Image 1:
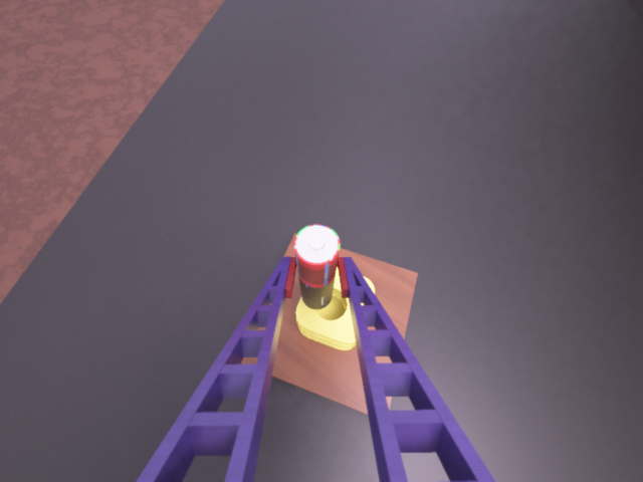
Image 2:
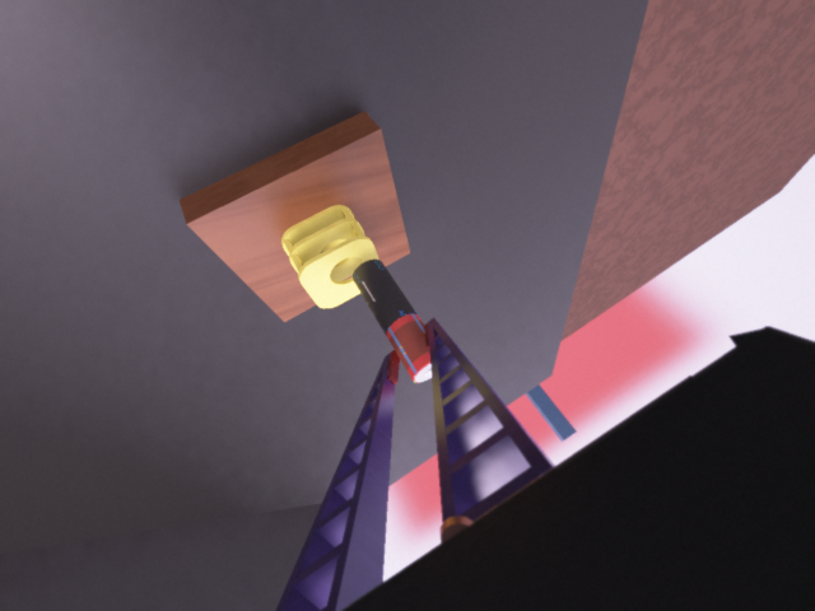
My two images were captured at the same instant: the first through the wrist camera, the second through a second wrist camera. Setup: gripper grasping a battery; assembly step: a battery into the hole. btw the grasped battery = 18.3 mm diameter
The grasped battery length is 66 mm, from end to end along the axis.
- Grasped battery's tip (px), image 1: [316, 294]
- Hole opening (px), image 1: [330, 303]
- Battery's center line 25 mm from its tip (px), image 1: [316, 279]
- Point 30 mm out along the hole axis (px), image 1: [333, 287]
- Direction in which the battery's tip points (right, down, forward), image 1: [-0.02, 0.49, 0.87]
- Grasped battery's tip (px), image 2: [367, 271]
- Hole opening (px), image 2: [347, 271]
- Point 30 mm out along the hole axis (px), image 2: [372, 312]
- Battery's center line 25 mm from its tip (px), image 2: [389, 305]
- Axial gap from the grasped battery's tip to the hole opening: 6.3 mm
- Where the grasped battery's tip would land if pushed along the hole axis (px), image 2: [362, 263]
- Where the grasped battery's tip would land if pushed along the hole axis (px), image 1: [316, 297]

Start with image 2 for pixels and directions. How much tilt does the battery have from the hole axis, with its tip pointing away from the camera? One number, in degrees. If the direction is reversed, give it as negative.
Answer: 0.0

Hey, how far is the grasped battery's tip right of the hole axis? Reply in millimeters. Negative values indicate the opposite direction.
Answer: 9.0

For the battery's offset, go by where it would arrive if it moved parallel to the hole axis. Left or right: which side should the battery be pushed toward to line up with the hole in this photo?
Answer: left

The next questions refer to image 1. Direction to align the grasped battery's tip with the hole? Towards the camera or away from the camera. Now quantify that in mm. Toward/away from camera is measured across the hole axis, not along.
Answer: 3.0 mm towards
